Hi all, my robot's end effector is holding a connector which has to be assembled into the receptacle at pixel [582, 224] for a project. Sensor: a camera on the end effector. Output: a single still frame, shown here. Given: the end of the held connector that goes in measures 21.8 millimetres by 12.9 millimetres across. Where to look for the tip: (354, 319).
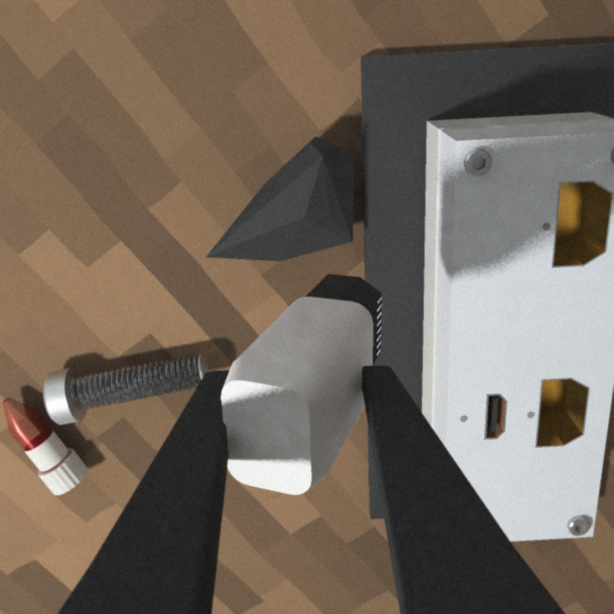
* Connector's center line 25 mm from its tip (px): (319, 366)
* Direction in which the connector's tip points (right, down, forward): [0.34, -0.37, 0.86]
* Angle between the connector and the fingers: 22 degrees
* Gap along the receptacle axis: 26.3 mm
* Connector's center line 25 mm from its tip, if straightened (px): (365, 368)
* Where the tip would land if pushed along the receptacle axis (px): (346, 281)
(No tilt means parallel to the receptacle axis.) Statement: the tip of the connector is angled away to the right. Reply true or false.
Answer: true
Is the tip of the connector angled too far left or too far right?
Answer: Too far right
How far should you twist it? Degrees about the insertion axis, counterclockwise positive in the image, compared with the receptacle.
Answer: +2
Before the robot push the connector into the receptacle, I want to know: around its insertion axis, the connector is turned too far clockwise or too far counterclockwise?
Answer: Too far clockwise
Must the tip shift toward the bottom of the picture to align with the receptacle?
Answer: No
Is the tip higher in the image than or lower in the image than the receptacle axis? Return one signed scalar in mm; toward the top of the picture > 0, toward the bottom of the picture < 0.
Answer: -15.5
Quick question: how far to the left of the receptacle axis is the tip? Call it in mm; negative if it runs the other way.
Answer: 62.5
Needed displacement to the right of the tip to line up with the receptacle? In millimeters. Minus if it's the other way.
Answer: 62.5
